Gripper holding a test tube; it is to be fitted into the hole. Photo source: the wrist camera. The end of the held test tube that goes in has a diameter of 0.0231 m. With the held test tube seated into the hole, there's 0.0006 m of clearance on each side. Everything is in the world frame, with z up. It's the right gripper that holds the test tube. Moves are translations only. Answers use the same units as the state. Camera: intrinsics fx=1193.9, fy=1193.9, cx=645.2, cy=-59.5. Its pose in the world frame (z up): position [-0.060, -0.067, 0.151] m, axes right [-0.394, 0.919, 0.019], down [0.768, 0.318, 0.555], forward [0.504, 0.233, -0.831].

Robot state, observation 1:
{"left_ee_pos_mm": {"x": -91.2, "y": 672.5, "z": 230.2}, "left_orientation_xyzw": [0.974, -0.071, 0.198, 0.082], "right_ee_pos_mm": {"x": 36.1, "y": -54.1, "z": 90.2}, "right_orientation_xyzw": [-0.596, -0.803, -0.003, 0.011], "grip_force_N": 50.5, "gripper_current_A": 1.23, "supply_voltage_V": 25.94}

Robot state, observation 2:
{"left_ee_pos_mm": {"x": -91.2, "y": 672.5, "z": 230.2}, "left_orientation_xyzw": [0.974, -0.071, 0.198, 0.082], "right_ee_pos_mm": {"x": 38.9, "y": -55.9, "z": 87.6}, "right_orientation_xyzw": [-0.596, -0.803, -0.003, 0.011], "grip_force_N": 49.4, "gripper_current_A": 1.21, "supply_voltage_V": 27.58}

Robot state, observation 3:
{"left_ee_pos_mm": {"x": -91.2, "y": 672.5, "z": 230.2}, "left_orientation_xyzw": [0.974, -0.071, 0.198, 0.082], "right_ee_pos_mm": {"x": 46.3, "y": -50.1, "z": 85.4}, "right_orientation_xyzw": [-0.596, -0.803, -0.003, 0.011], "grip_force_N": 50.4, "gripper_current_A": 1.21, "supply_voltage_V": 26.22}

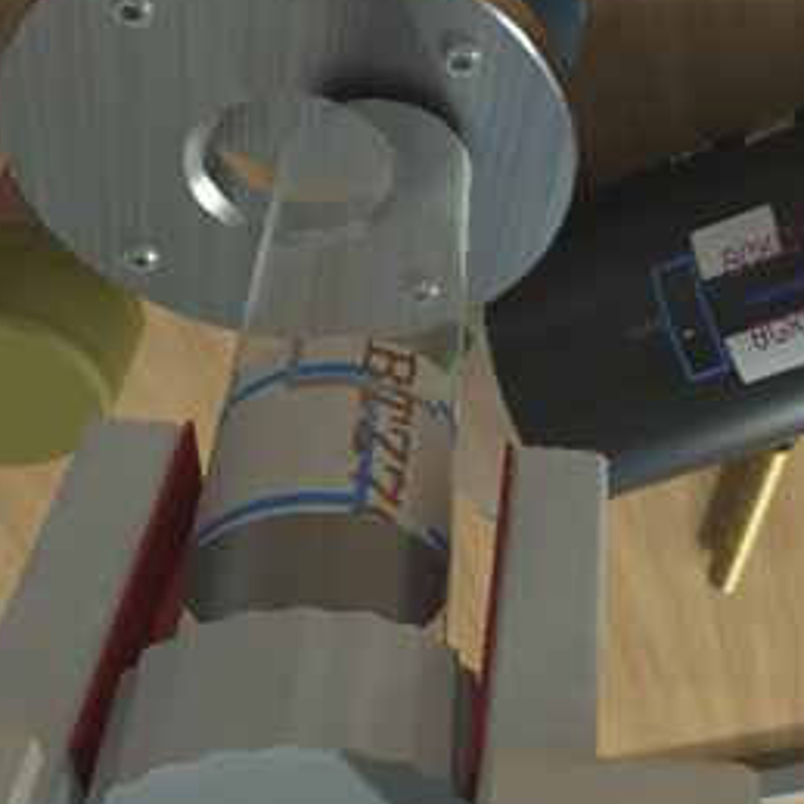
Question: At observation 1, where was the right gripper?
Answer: {"x": 36.1, "y": -54.1, "z": 90.2}
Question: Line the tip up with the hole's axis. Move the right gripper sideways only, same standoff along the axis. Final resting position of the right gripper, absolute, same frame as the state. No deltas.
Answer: {"x": 53.9, "y": -59.4, "z": 85.4}
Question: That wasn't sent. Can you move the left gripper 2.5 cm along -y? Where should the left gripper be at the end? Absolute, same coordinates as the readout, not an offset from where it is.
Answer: {"x": -91.2, "y": 647.5, "z": 230.2}
